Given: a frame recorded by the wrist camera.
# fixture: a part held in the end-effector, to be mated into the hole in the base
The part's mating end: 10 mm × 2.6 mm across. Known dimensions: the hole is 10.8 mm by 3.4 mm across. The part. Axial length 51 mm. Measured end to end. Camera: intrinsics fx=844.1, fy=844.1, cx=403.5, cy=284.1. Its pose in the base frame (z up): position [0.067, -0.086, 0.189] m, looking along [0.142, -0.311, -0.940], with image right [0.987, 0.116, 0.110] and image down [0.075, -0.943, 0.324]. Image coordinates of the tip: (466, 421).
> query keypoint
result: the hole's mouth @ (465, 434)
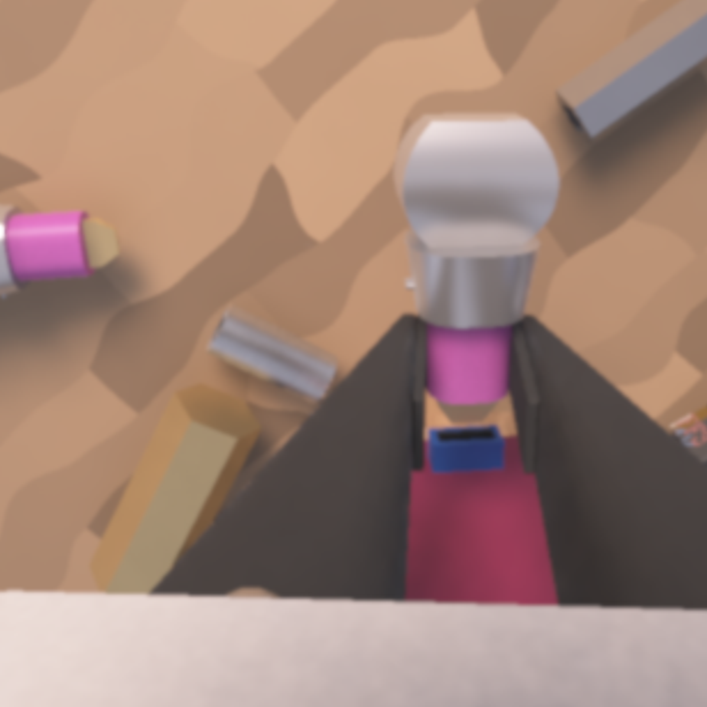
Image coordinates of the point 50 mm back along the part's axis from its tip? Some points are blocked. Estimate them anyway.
(474, 123)
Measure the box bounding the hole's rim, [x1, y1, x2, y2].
[438, 429, 493, 440]
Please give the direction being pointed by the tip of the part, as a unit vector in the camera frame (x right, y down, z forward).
[0.00, 0.94, 0.33]
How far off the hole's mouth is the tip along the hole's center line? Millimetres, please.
16.1 mm
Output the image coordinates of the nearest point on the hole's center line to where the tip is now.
(468, 362)
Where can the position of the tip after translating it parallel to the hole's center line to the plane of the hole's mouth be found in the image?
(463, 503)
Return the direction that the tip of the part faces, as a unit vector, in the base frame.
[0.12, -0.99, 0.00]
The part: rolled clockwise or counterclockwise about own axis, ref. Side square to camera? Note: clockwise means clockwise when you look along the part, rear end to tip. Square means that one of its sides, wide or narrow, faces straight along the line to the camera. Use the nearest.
Counterclockwise
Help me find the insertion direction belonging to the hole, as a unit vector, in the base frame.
[0.11, -0.99, 0.00]
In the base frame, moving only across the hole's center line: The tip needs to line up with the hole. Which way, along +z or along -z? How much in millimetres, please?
-z, 23.9 mm
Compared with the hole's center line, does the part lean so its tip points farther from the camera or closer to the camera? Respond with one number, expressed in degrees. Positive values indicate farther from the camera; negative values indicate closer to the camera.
0
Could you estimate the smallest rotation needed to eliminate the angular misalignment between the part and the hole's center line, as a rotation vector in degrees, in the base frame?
[0, 0, 0]
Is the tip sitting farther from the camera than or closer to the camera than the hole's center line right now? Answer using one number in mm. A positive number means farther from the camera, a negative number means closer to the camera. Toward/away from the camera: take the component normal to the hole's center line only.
-24.3
